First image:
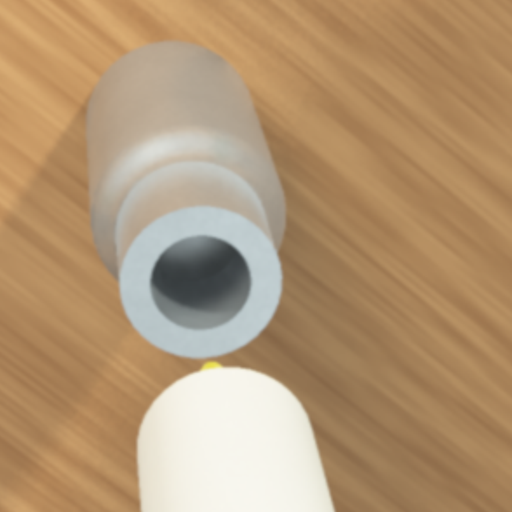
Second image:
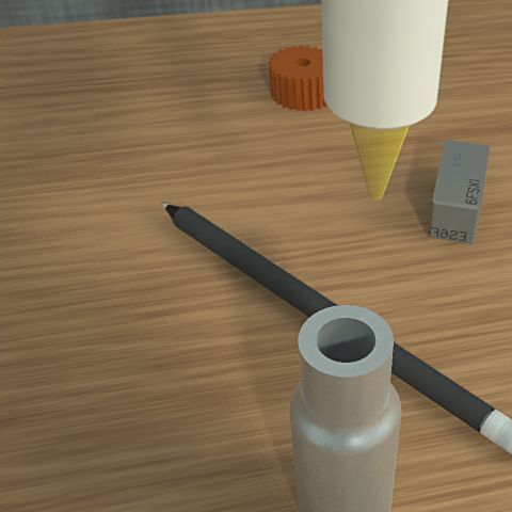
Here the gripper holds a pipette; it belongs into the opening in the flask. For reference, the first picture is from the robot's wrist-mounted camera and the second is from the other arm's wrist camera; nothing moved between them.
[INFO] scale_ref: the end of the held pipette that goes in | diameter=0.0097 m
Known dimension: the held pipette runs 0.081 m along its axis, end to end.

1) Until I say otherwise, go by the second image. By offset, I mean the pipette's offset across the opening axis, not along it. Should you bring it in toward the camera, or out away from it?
Out away from it
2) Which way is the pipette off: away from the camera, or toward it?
toward
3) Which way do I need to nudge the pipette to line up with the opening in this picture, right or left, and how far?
Left, 4 mm
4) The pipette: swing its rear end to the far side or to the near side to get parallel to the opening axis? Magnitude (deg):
0 deg
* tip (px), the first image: [211, 371]
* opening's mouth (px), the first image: [200, 283]
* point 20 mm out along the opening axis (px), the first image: [214, 354]
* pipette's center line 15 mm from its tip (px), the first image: [224, 442]
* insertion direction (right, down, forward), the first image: [0.00, -0.34, 0.94]
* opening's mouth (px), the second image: [346, 339]
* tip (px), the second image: [375, 196]
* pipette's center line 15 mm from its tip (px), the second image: [380, 104]
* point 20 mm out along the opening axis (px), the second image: [346, 259]
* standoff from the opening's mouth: 34 mm
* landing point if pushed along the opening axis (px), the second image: [369, 346]
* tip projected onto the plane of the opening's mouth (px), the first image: [188, 245]
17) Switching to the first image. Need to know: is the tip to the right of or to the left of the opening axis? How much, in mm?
1 mm left
